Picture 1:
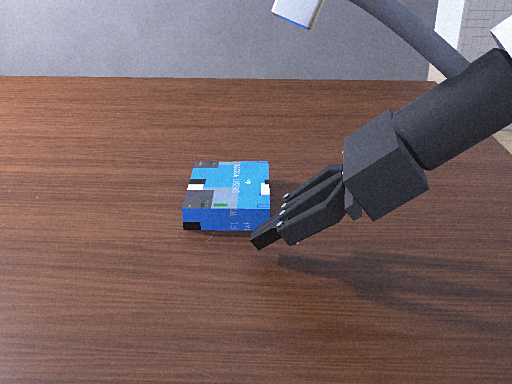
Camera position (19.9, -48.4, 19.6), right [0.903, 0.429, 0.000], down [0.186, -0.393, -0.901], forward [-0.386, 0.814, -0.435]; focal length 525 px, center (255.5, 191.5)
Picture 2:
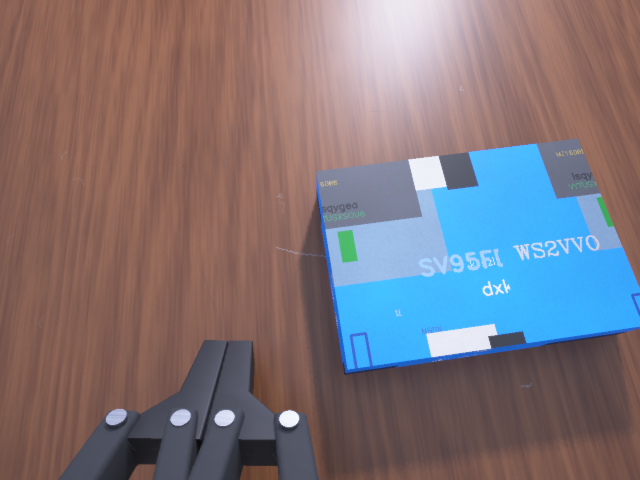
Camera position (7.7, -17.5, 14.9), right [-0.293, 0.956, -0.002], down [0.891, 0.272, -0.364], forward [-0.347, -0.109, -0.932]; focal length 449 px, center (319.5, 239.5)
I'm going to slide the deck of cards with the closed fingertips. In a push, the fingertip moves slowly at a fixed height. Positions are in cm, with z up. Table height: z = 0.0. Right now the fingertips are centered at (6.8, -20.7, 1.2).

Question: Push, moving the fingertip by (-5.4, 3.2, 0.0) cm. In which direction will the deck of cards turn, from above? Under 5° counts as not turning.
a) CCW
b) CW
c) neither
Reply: b
